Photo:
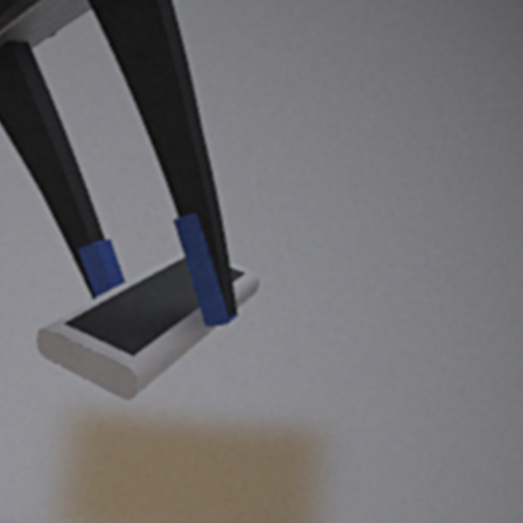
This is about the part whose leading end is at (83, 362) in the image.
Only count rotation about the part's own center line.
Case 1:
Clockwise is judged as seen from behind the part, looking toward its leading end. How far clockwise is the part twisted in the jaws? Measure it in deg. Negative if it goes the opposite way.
-31.4

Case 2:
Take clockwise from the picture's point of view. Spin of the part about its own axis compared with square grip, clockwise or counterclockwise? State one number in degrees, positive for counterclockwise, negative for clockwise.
-31.4

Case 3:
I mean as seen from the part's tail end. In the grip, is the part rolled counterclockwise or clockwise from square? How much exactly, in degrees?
counterclockwise, 31.4°
